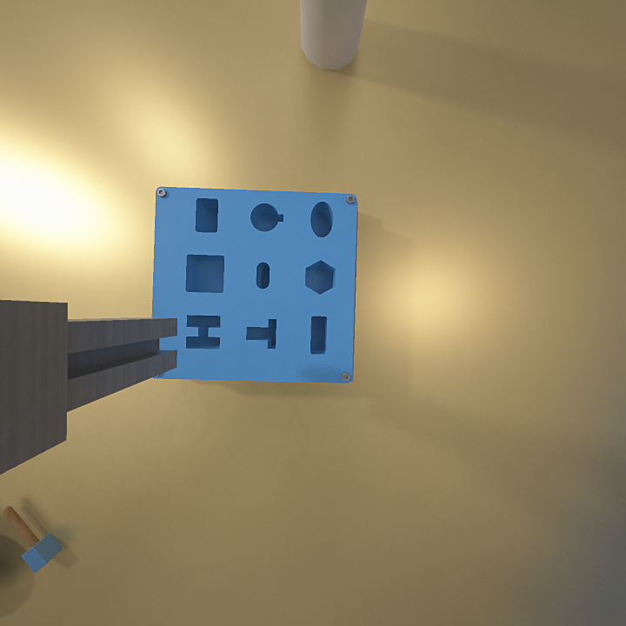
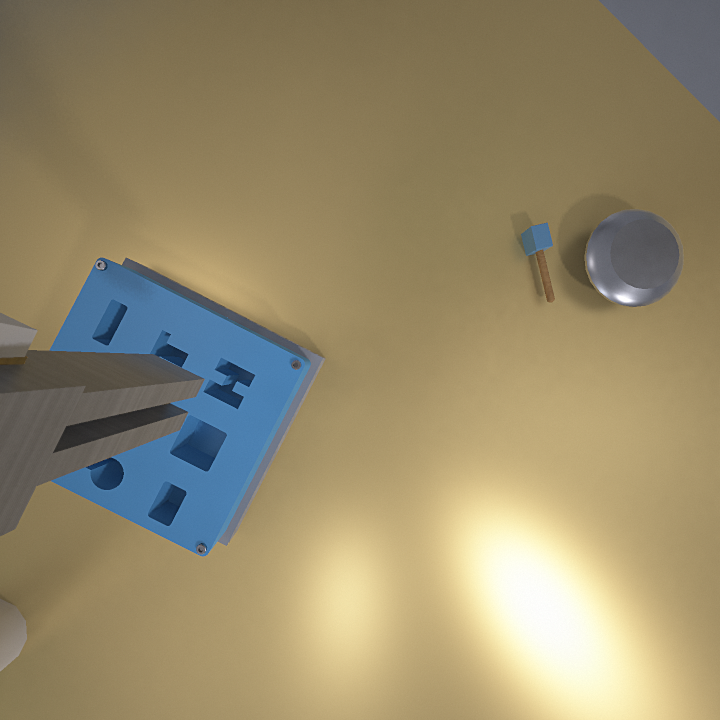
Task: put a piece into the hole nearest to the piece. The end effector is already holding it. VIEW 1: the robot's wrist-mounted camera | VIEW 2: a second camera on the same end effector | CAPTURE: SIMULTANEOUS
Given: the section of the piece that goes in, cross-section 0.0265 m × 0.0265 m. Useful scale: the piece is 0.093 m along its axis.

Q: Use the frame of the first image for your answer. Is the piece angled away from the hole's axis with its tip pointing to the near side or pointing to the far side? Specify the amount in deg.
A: 0°
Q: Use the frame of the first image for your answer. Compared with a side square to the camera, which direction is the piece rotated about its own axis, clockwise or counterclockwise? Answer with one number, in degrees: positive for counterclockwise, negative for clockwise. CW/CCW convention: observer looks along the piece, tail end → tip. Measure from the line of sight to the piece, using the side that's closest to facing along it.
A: -11
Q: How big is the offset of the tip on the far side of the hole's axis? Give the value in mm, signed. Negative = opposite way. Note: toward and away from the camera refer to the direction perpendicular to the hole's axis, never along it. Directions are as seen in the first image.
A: -0.4
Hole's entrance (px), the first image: (203,332)
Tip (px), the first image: (152,342)
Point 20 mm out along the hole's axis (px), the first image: (191,334)
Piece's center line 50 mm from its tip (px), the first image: (56,360)
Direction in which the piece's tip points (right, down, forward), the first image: [-0.02, 0.00, 1.00]
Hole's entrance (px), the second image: (229,383)
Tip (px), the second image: (166,392)
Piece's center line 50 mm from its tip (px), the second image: (50,411)
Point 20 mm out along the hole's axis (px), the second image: (215,385)
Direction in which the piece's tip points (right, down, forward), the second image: [-0.01, 0.00, 1.00]
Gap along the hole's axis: 64.9 mm
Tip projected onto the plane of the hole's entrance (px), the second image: (229,381)
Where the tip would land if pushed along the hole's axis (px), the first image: (203,333)
